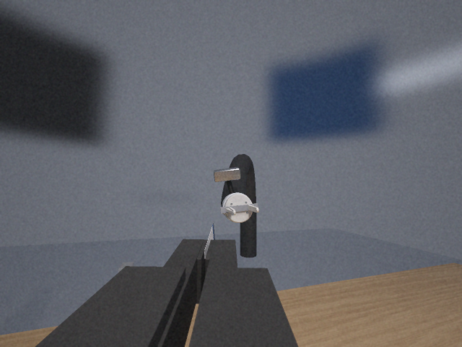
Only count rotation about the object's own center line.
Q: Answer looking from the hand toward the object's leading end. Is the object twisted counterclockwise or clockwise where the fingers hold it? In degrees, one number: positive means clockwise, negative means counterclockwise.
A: -5
